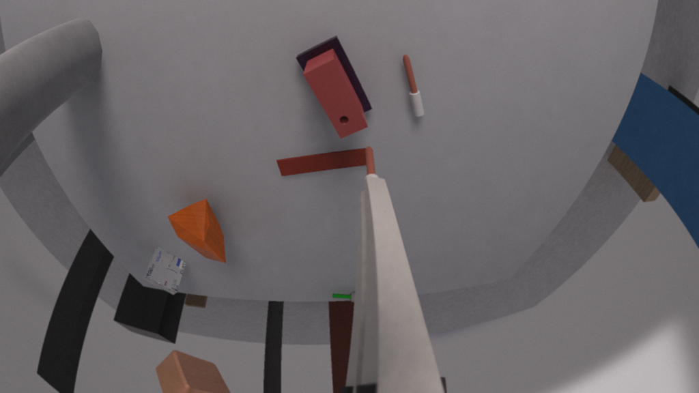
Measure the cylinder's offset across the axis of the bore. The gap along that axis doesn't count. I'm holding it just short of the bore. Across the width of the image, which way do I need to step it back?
To the left.
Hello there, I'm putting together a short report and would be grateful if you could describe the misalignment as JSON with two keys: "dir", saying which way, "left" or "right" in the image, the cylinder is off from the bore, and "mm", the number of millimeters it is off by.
{"dir": "right", "mm": 13}
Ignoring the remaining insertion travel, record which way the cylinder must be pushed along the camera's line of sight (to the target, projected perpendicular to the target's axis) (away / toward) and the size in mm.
Toward, 26 mm
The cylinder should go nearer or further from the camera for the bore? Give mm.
Nearer, 26 mm.
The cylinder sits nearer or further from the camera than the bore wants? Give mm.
Further, 26 mm.
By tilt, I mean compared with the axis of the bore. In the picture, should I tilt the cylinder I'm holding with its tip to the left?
Yes
